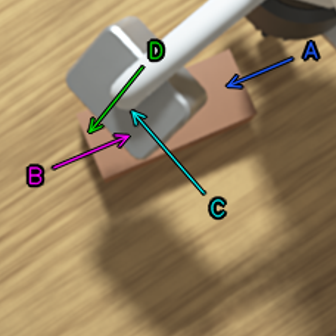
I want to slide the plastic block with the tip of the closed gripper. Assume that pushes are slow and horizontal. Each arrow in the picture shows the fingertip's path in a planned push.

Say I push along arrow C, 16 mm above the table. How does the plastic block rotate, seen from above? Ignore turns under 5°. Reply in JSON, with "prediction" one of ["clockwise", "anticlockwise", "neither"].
{"prediction": "clockwise"}
